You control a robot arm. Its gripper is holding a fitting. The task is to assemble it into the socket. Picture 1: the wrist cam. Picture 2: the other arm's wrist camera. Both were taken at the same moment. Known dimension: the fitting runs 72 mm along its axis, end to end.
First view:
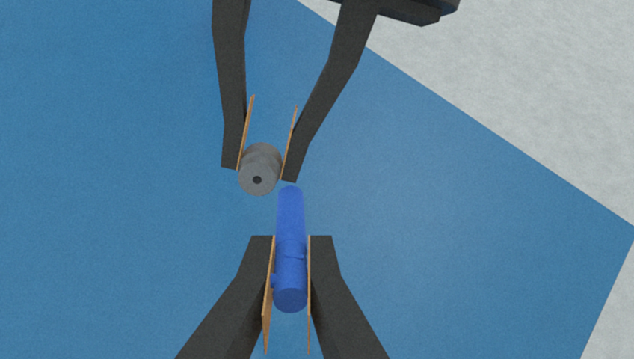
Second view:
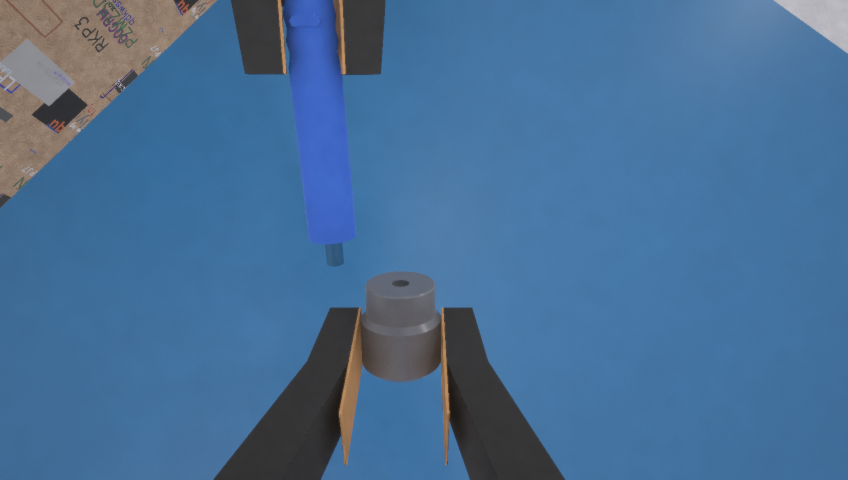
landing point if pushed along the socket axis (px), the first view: (291, 183)
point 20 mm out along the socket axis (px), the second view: (399, 209)
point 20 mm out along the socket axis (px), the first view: (251, 200)
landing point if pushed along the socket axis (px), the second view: (336, 286)
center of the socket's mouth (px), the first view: (257, 180)
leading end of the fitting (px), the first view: (290, 189)
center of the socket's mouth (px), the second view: (400, 283)
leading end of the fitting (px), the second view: (335, 263)
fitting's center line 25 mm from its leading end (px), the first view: (290, 218)
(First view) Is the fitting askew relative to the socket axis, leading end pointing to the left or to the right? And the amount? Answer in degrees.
3 degrees left
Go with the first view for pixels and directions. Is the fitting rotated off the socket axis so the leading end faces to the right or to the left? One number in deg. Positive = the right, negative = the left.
-3
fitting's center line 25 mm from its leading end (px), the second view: (325, 166)
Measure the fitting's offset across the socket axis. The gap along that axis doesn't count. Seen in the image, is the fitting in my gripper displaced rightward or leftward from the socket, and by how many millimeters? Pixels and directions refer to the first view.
Rightward, 16.5 mm
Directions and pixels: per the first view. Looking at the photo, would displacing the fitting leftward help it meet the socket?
Yes
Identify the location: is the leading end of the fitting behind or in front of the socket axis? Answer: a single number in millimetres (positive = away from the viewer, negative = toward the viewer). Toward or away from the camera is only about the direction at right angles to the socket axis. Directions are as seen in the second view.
-0.5
